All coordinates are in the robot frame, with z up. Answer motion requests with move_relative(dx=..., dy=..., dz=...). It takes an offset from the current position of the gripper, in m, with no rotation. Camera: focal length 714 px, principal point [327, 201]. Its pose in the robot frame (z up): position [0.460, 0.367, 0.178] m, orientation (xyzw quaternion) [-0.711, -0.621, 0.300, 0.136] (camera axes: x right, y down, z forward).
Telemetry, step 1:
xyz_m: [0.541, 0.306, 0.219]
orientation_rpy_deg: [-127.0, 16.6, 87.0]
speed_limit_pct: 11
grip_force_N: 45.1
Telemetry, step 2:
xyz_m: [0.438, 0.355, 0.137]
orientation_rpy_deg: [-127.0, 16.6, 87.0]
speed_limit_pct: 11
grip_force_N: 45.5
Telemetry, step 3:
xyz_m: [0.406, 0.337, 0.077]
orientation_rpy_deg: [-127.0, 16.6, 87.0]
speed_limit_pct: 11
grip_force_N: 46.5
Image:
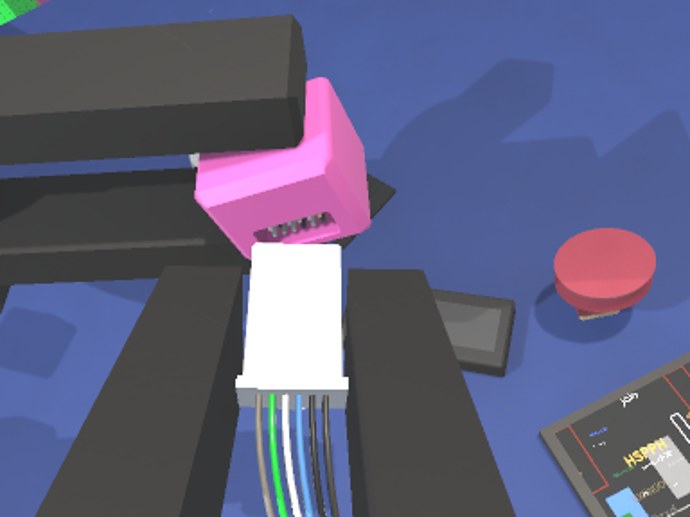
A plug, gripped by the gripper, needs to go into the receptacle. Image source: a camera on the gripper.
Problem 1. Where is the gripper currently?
[0.406, 0.337, 0.077]
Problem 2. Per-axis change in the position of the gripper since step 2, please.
[-0.032, -0.018, -0.060]
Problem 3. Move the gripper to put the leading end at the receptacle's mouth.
move_relative(dx=-0.008, dy=-0.001, dz=-0.005)
